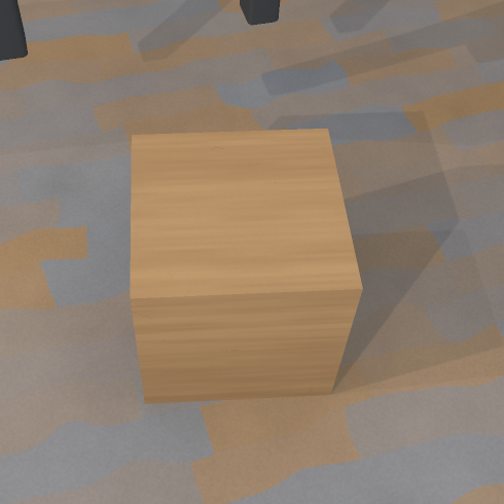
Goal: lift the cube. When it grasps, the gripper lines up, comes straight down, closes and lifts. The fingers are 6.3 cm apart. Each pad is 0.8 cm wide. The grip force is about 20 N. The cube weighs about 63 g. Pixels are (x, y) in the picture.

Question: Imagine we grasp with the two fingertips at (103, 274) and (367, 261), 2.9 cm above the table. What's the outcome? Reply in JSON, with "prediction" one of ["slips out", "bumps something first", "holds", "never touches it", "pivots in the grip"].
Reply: {"prediction": "holds"}
